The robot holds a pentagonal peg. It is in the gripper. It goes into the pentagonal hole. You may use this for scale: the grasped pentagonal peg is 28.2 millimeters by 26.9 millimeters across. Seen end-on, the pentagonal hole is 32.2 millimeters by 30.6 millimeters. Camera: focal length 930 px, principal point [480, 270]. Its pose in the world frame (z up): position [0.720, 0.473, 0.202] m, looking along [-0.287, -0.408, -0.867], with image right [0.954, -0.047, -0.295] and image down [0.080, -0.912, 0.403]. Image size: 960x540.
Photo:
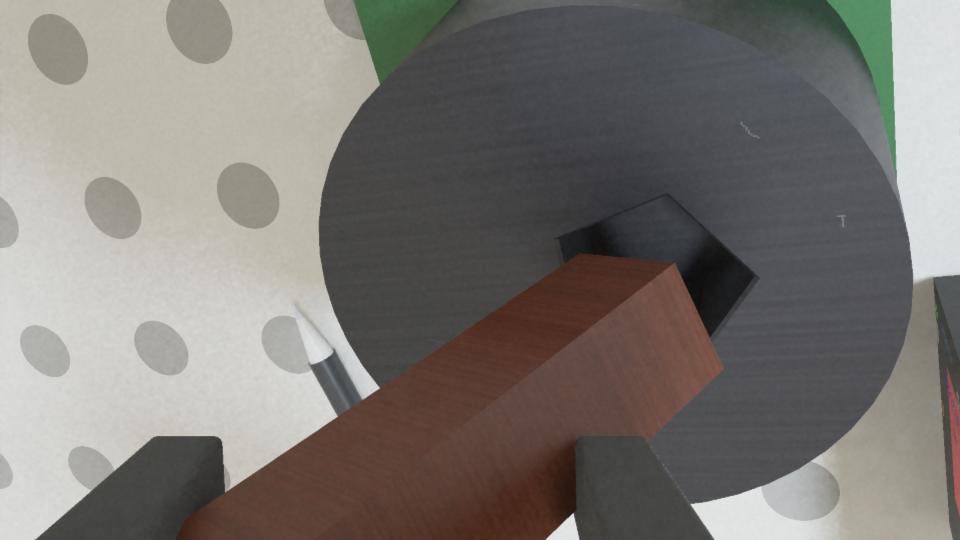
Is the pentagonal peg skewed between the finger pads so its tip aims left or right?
right
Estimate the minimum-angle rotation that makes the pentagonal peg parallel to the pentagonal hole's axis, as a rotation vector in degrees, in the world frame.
[3, 26, 4]
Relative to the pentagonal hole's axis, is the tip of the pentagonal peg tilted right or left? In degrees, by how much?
26 deg right
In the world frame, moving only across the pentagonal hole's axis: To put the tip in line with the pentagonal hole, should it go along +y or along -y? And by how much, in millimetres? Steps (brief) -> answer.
Move right ≈ 0.3 mm, along [0.99, -0.16, -0.05]
Move to the far side ≈ 0.2 mm, along [-0.16, -0.98, -0.14]
y: 0.3 × -0.16 + 0.2 × -0.98 = -0.2 mm
Final answer: 0.2 mm -y
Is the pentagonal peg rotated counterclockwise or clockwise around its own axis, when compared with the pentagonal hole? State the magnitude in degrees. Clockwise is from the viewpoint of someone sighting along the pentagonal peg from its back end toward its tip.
15 deg clockwise
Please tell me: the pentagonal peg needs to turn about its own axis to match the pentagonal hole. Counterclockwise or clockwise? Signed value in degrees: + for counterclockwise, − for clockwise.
+15
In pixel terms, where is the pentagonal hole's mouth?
[649, 285]
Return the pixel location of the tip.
[638, 328]
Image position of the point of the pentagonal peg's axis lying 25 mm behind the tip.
[538, 409]
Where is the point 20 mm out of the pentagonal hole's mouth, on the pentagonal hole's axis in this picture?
[634, 358]
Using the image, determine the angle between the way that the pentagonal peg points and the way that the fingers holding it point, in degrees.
46
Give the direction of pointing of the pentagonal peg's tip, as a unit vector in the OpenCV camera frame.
[0.66, -0.41, 0.63]
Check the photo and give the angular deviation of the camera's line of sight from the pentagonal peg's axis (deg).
45
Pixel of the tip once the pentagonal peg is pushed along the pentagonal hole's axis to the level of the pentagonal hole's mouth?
[647, 284]
